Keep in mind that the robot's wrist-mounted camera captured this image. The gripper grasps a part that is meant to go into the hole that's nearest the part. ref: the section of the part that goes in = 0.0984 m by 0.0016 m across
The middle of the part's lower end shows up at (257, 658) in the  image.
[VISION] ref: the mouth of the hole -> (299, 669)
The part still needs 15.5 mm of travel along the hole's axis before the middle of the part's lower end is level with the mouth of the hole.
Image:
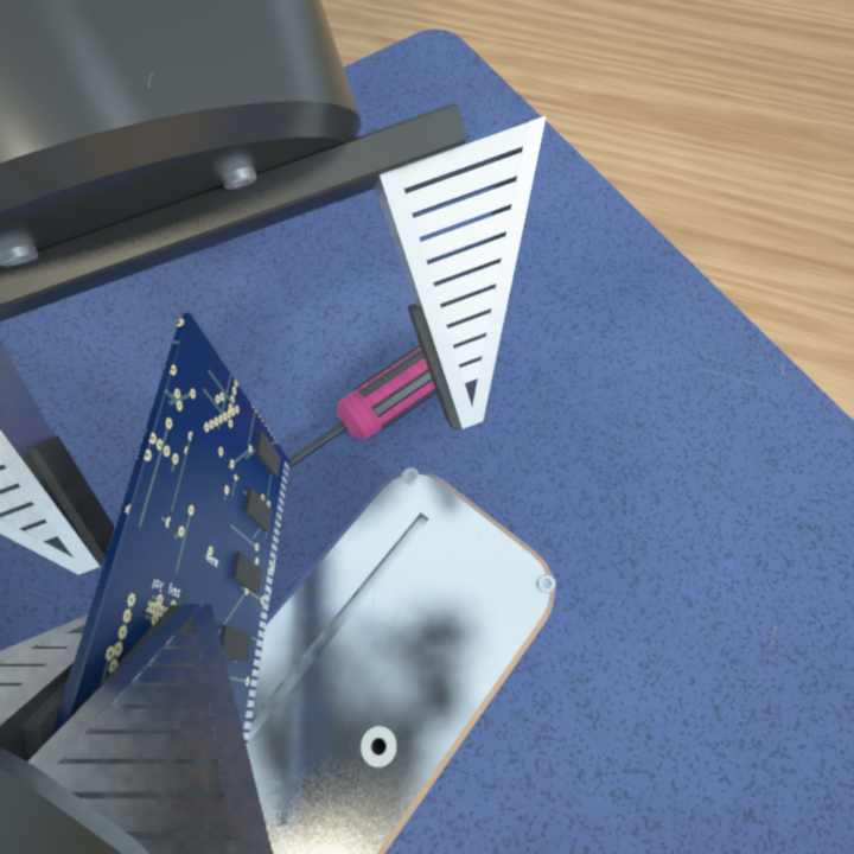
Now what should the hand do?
Swing the part's rear end 9° down in the image, pivoting on its leading end. Twist it 39° clockwise, as seen from its rear end. Move the part 4.7 mm down in the image and 4.9 mm towards the camera. Then slide it straight in.
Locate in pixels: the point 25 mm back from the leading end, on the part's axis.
(210, 643)
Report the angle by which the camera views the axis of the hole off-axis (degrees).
14°
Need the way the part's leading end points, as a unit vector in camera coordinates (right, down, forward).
[0.07, 0.49, 0.87]
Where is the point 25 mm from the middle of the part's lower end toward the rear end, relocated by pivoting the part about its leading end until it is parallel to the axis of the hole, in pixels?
(213, 666)
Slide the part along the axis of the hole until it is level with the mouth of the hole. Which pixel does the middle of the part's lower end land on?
(277, 654)
